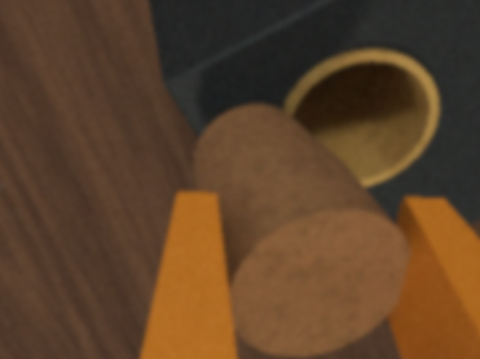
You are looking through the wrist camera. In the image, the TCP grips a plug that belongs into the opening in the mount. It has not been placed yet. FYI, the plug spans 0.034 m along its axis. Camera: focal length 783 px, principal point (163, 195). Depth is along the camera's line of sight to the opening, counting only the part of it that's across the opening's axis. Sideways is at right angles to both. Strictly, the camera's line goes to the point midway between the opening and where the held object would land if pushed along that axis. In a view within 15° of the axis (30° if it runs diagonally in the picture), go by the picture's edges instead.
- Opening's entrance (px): (359, 124)
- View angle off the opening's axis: 37 deg
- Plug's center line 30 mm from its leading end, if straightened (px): (286, 277)
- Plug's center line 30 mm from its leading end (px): (310, 268)
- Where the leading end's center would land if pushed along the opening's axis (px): (242, 135)
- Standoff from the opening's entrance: 5.9 mm
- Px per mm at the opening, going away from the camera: 4.6
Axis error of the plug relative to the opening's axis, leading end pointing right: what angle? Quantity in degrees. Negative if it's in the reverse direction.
-7
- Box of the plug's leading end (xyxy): [193, 104, 302, 200]
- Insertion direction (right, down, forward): [-0.09, -0.60, 0.79]
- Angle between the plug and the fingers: 12 deg
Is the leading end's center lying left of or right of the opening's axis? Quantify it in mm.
Left, 19.0 mm
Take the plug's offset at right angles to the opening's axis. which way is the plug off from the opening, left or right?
left
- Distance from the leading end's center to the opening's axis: 20.5 mm
